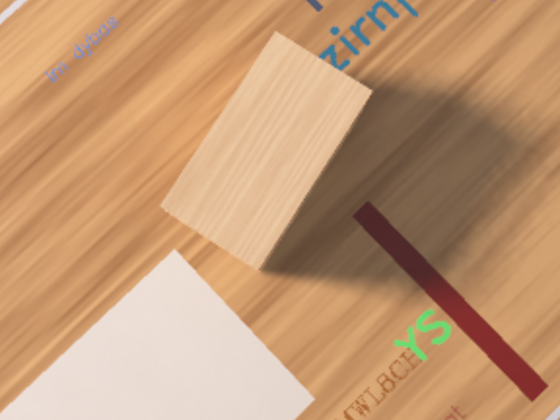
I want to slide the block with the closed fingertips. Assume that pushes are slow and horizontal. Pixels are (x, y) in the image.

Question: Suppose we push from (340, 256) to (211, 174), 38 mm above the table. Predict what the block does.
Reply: It slides, and turns clockwise by about 50° (seen from above).
